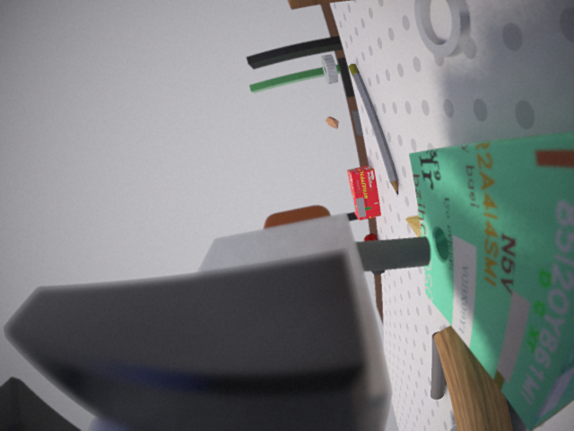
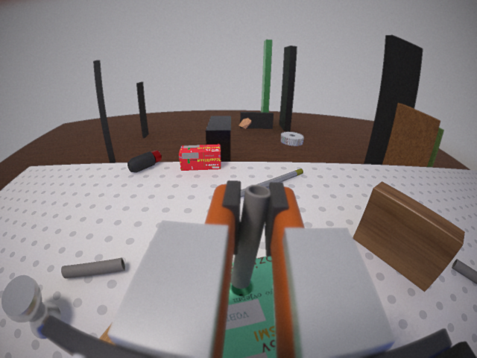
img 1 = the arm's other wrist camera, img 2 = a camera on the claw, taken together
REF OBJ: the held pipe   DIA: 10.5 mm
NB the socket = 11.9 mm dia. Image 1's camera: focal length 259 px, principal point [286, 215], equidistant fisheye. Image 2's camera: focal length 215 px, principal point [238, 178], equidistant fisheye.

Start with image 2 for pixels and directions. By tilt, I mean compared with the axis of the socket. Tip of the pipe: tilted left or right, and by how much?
Left by 6°
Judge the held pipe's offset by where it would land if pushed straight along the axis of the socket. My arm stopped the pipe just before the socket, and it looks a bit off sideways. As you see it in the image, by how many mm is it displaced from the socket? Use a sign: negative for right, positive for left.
+1 mm
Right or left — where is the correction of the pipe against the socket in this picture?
Right
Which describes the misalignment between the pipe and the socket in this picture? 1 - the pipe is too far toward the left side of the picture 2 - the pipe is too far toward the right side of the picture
1
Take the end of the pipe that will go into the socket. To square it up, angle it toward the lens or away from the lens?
Away from the lens
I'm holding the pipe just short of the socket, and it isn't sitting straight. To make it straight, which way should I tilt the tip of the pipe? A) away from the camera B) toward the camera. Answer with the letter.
A
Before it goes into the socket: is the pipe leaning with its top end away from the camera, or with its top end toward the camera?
away
